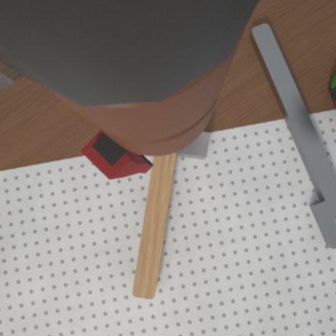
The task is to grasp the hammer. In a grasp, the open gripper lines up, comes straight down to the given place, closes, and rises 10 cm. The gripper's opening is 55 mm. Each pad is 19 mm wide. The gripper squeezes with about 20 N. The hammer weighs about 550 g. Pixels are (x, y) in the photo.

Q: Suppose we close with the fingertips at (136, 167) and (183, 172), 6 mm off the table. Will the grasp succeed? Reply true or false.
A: true
